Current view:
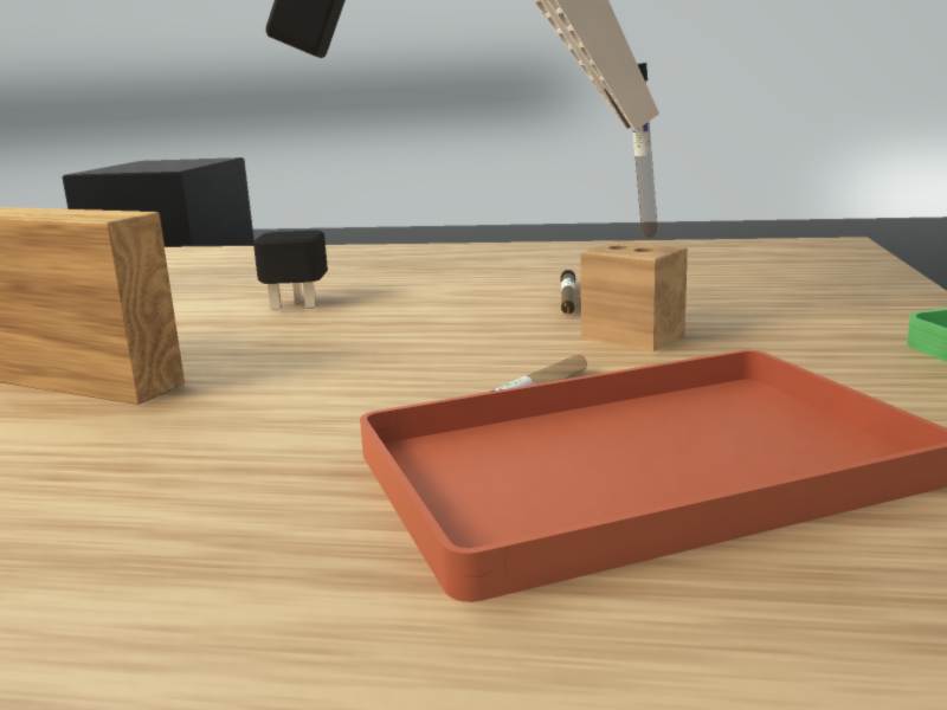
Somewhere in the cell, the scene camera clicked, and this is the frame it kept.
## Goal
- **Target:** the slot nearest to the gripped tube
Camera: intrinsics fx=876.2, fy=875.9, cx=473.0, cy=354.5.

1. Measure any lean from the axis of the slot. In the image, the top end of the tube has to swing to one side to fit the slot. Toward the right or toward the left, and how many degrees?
Toward the right, 5°

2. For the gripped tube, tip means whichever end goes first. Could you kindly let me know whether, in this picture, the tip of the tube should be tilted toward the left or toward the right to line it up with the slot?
The tip should be tilted toward the left.

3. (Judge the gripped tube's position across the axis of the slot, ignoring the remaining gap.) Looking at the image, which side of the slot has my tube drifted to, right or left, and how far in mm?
Right, 2.9 mm
